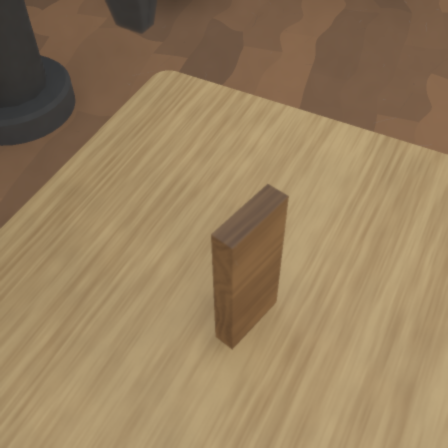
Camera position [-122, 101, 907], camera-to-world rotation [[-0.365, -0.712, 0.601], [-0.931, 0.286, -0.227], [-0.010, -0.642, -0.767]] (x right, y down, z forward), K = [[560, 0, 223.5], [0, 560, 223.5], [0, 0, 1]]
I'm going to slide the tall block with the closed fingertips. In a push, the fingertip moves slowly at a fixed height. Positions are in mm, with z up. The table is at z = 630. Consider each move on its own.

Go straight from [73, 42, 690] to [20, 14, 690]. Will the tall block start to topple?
Yes.

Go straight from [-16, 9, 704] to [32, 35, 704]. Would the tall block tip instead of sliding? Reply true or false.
true
